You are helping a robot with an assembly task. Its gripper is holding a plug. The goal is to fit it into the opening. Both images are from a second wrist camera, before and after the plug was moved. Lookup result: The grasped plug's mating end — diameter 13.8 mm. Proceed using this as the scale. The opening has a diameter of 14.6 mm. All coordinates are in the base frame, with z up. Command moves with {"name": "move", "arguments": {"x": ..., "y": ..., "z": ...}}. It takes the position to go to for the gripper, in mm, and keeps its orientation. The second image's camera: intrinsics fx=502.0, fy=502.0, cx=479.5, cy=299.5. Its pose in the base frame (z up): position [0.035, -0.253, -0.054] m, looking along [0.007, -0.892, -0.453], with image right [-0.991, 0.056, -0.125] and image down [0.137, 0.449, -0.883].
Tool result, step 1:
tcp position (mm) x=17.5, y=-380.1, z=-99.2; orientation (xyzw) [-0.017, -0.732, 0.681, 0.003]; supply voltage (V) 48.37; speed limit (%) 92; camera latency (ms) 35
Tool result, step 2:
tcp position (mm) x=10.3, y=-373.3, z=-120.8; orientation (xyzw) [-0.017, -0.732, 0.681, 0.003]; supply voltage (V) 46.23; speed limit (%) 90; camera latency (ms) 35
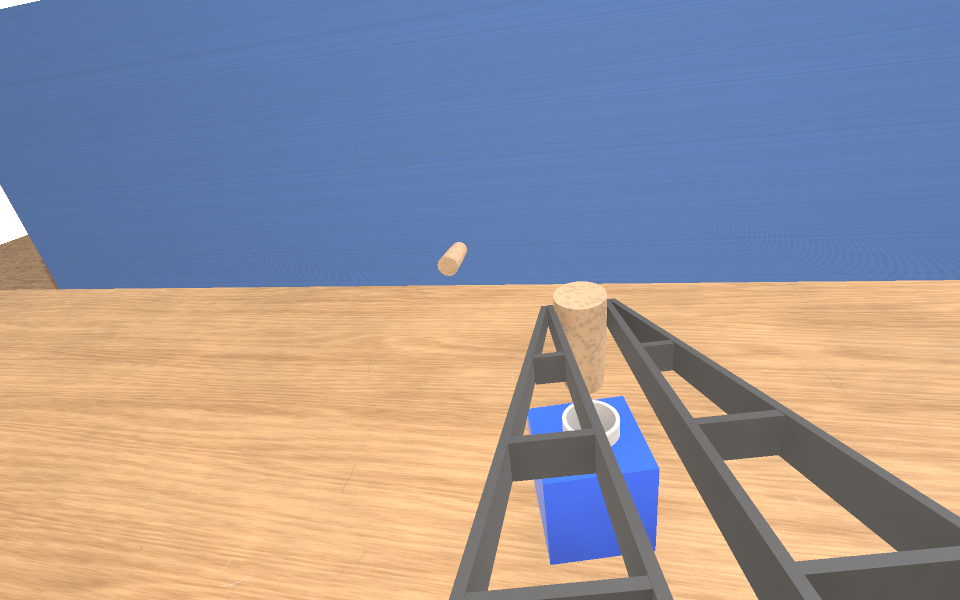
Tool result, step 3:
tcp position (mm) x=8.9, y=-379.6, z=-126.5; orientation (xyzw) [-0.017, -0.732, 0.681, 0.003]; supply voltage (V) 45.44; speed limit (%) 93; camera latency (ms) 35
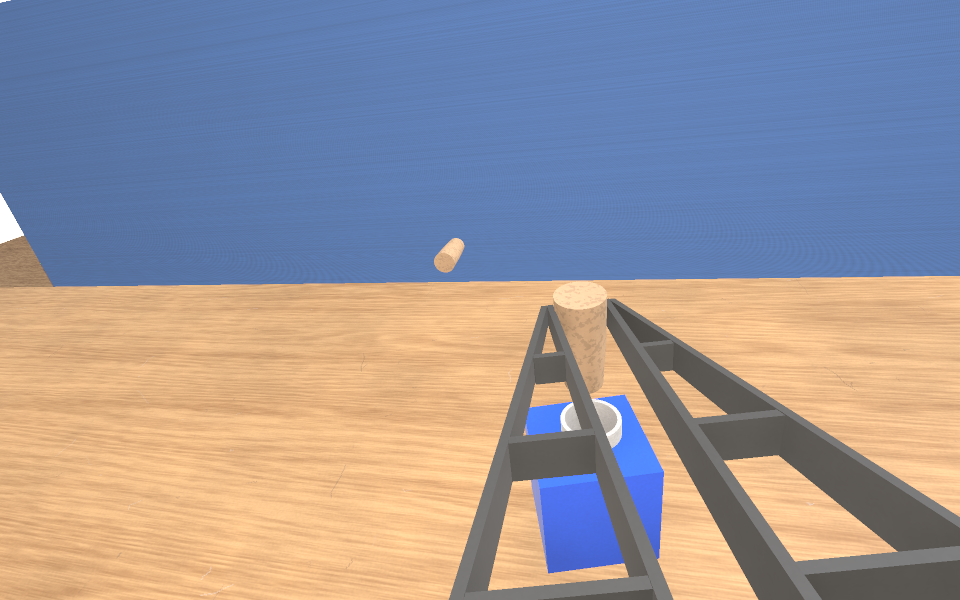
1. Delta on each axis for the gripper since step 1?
x=-8.6, y=0.5, z=-27.3
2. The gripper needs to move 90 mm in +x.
{"name": "move", "arguments": {"x": 98.9, "y": -379.6, "z": -126.5}}
